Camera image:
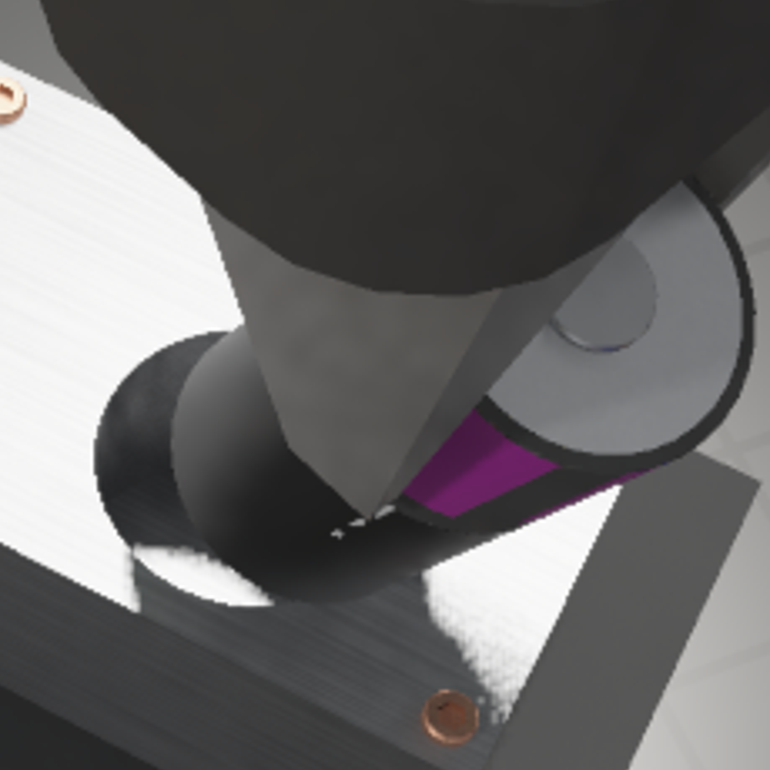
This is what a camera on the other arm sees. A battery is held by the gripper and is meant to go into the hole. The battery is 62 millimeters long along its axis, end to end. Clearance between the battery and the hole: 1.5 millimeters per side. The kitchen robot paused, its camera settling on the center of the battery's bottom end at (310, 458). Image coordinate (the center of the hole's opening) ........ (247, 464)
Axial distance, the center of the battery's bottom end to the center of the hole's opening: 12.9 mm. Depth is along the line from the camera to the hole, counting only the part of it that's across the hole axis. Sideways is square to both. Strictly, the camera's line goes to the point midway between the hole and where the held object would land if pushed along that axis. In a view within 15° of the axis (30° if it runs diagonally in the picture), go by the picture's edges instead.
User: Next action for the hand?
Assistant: Tilt the battery's top 17.1 degrees to the left and 6.7 degrees further from the camera, pivoting on its tip. Move the battery 6 mm to the left and 4 mm further from the camera. Then guide it straight in.
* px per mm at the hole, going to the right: 8.7
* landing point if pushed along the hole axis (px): (292, 508)
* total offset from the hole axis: 7 mm
